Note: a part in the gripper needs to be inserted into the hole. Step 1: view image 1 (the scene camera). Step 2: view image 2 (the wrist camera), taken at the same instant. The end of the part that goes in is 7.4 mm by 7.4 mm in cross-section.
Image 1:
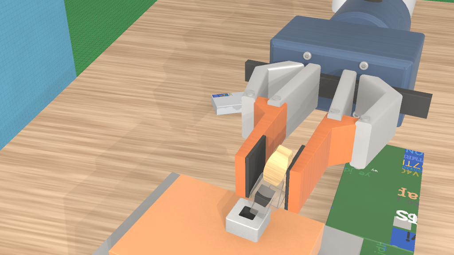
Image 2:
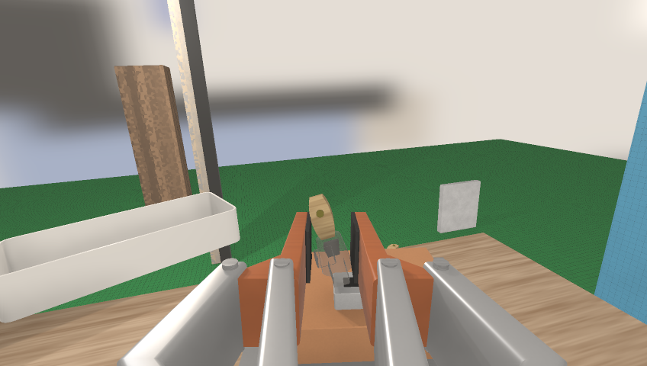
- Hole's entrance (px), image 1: x=248, y=212
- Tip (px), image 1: x=259, y=210
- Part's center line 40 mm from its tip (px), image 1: x=282, y=154
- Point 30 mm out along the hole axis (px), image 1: x=251, y=163
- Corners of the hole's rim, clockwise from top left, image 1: x=244, y=205, x=259, y=210, x=252, y=220, x=238, y=215
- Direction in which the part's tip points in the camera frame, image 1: [-0.20, 0.72, 0.67]
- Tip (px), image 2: x=341, y=281
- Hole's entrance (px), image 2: x=351, y=281
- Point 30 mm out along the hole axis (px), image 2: x=350, y=223
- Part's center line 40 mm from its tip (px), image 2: x=317, y=202
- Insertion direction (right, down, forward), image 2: [0.04, 0.96, 0.29]
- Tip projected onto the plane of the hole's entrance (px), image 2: x=342, y=284
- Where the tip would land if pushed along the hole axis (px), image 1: x=258, y=213
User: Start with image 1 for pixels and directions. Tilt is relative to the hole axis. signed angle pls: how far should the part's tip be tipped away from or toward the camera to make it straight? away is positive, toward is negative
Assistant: -9°
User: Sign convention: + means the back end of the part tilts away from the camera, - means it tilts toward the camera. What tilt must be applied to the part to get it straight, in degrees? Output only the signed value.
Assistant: +9
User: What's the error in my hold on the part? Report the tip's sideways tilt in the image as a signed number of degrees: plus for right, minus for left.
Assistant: -11°
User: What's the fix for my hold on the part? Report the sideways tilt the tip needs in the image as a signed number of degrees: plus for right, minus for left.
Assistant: 11°
